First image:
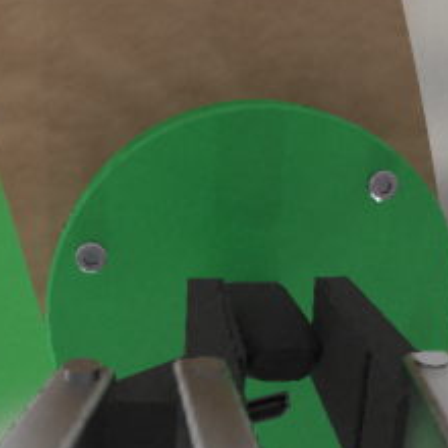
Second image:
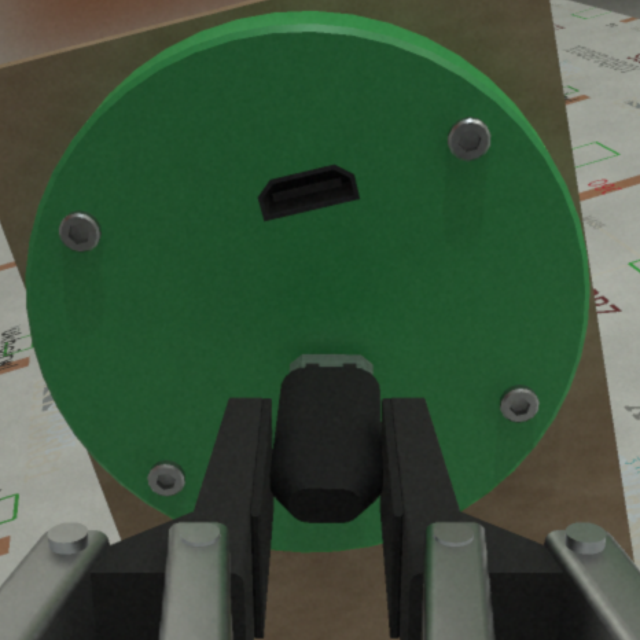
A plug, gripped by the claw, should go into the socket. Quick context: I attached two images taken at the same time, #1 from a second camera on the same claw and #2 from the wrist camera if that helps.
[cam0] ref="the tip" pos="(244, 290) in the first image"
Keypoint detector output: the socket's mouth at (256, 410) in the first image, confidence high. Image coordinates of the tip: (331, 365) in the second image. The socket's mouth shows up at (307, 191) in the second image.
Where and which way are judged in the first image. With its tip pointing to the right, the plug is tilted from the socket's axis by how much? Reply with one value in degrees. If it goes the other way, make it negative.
-2
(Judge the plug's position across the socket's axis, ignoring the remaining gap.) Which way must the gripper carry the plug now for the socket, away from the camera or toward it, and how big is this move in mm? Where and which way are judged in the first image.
Away from the camera, 29.3 mm.
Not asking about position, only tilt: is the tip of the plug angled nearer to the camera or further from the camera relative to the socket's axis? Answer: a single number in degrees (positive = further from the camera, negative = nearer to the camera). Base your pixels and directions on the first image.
2
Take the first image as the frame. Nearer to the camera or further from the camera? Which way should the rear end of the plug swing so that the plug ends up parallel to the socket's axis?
further
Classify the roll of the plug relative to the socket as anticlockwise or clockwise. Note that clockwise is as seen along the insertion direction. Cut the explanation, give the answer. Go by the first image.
clockwise
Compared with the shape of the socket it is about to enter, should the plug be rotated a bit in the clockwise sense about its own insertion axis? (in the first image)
No
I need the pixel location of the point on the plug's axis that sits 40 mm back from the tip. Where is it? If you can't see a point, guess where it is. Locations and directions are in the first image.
(278, 357)
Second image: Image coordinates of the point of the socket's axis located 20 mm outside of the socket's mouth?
(303, 230)
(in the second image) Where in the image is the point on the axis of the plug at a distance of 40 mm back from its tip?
(325, 492)
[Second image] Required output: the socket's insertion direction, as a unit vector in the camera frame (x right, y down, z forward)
[0.01, -0.47, 0.89]
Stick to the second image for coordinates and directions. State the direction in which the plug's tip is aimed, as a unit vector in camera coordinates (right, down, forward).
[0.02, -0.50, 0.87]
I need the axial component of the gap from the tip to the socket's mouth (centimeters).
0.19 cm
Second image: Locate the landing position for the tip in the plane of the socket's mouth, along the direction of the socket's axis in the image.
(331, 361)
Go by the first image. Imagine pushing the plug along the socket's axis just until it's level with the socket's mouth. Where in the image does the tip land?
(243, 288)
